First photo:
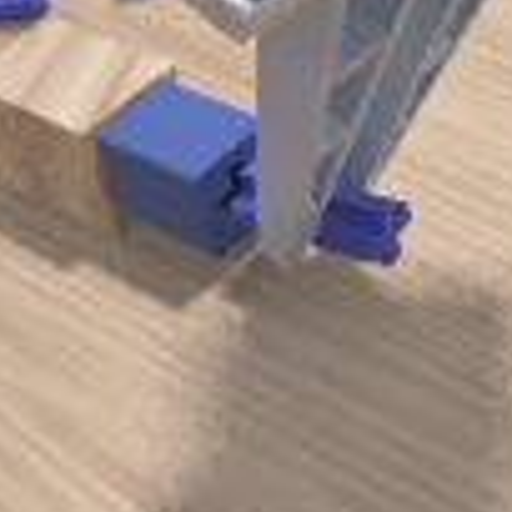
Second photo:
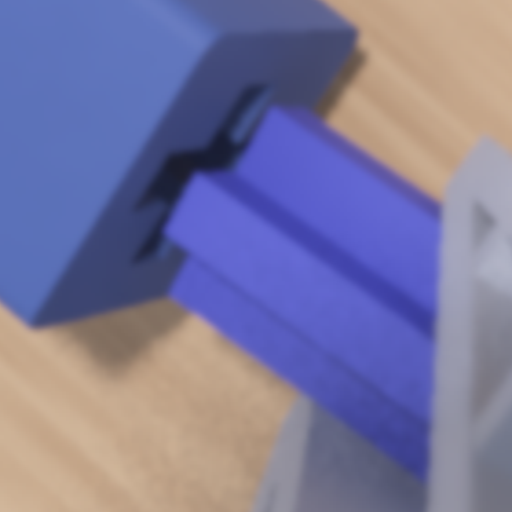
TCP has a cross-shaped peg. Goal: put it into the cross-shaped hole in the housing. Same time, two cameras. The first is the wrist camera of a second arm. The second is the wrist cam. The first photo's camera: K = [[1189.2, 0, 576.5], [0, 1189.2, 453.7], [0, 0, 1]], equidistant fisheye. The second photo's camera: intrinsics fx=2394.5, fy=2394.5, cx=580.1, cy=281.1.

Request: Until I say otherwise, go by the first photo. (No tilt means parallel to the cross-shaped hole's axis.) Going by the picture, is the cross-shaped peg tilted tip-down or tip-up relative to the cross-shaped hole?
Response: tip-down
